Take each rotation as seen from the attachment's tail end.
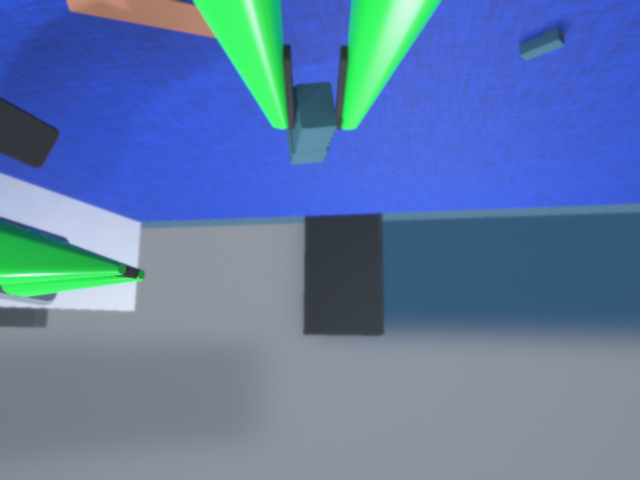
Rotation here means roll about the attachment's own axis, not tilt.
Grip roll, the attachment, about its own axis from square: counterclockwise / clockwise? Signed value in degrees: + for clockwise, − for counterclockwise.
-8
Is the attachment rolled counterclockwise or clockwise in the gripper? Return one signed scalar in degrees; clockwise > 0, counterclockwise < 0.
-8
